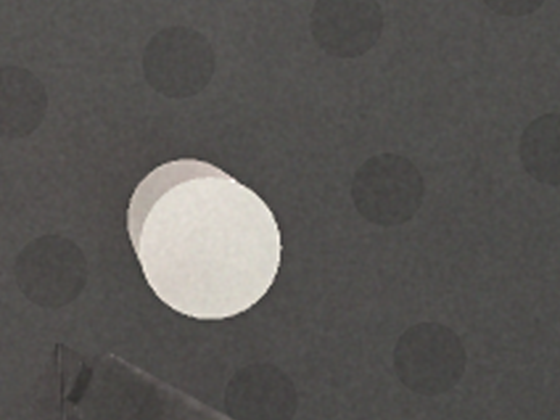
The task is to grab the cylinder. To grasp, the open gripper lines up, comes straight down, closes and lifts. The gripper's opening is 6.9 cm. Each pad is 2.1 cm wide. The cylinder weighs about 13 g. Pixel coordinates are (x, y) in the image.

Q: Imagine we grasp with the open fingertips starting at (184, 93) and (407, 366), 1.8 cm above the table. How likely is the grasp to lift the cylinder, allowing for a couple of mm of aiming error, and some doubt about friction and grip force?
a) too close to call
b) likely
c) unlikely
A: a
